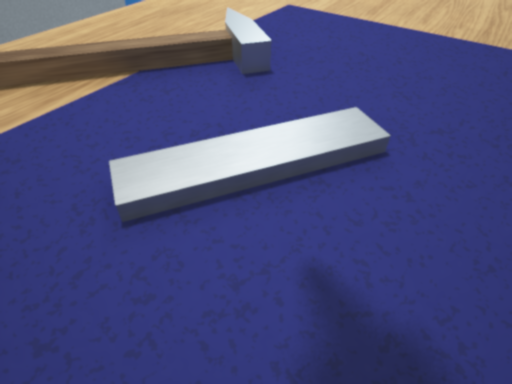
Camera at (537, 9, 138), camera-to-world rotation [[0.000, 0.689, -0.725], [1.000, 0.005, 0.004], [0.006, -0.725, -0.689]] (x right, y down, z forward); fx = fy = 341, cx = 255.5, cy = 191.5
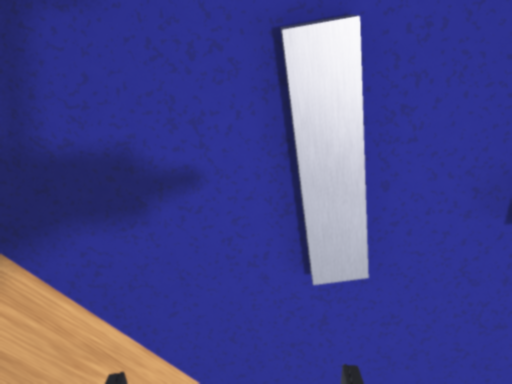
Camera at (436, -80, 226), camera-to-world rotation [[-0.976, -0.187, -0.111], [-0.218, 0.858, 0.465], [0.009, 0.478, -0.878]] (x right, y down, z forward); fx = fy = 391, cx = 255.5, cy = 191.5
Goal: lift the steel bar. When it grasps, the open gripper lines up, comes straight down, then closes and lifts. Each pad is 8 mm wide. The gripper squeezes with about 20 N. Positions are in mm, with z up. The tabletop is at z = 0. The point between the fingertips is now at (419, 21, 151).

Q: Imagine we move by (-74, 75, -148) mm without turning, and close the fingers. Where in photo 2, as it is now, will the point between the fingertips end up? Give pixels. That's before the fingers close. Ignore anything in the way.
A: (321, 276)

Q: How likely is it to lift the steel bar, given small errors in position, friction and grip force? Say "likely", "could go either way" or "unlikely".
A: unlikely

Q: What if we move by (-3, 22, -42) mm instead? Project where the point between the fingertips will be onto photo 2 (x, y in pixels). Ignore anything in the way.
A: (234, 321)

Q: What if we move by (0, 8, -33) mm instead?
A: (233, 313)

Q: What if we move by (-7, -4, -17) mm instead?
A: (259, 325)

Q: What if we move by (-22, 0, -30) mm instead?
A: (295, 311)
